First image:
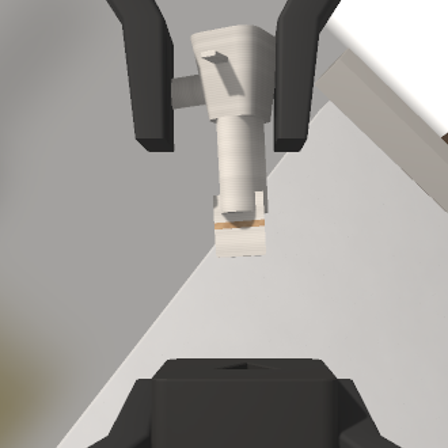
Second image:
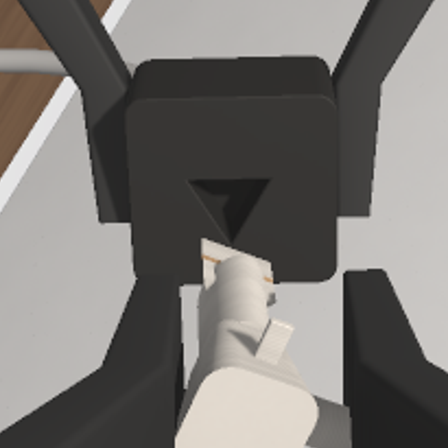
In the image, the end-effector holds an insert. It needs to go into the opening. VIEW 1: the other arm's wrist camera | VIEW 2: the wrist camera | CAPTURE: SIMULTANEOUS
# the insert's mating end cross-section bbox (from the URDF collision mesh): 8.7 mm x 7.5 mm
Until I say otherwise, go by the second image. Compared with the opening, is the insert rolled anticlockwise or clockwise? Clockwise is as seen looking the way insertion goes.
clockwise
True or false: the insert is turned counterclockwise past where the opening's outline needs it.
False
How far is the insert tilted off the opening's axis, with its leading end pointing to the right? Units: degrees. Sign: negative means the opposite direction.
-3
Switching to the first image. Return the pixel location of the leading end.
x=247, y=256
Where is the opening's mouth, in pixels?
x=247, y=366
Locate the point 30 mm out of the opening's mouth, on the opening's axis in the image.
x=247, y=180
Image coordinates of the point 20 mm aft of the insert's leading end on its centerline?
x=240, y=130
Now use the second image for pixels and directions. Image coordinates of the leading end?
x=227, y=267
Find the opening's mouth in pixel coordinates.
x=229, y=202
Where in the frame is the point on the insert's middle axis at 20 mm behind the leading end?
x=235, y=356
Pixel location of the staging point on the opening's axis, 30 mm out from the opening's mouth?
x=226, y=318
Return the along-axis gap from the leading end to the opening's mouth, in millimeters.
17.8 mm
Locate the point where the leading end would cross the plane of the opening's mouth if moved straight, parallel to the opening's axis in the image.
x=229, y=203
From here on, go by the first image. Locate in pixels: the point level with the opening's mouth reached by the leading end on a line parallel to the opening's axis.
x=247, y=366
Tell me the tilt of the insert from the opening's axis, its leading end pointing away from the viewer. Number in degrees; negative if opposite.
0
